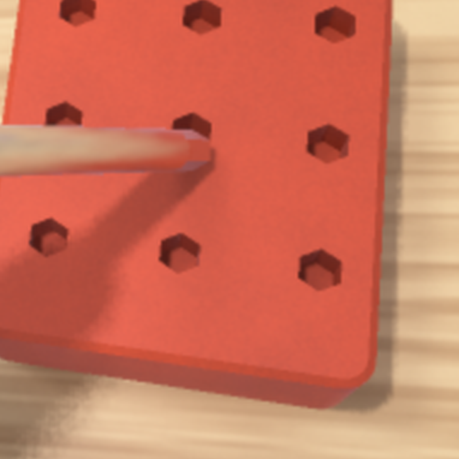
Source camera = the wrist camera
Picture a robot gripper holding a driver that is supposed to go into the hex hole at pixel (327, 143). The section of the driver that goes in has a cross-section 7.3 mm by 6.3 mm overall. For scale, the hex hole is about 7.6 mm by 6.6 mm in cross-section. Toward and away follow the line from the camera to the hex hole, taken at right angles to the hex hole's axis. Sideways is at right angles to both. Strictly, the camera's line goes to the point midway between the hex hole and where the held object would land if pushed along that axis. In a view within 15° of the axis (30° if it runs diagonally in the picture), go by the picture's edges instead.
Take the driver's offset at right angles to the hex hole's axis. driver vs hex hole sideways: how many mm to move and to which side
20 mm, right
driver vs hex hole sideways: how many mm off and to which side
20 mm, left
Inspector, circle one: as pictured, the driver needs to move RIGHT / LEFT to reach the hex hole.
Right
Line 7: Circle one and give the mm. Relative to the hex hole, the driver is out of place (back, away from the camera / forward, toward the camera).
Forward, toward the camera, 10 mm
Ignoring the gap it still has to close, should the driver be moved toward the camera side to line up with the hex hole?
No
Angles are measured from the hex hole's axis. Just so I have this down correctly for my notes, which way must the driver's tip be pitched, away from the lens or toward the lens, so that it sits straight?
Toward
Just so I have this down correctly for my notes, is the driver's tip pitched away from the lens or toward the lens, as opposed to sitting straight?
Away
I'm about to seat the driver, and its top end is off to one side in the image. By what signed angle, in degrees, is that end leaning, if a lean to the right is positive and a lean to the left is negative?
-19°
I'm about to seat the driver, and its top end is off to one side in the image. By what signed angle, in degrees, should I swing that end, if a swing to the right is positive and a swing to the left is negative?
19°
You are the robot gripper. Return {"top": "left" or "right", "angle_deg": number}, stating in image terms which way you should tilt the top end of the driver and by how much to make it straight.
{"top": "right", "angle_deg": 19}
